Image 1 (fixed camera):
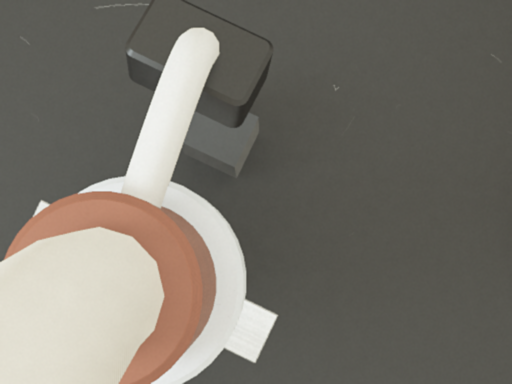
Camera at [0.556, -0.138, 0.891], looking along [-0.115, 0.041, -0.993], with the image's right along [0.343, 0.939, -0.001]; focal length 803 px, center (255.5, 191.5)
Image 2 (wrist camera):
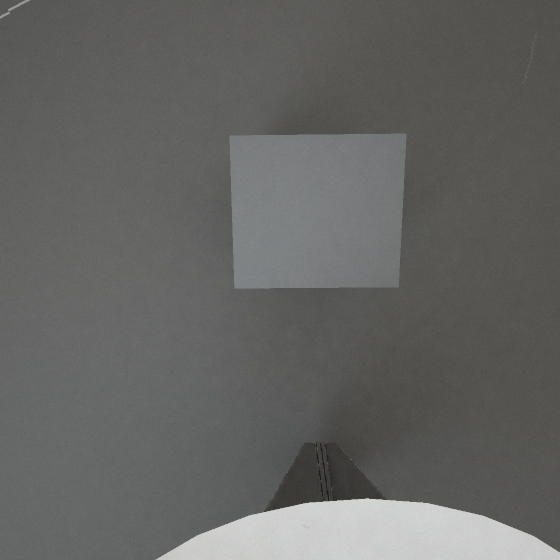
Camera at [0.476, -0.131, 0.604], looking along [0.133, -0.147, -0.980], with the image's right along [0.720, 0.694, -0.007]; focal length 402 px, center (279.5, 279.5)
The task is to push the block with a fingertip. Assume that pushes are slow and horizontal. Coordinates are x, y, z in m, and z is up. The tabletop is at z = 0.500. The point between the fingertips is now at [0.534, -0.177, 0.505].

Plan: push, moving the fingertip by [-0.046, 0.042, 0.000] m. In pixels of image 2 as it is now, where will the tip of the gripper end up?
[308, 244]

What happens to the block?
It slides along with almost no turn.

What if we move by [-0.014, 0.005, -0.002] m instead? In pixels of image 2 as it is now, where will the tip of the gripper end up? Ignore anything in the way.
[296, 423]
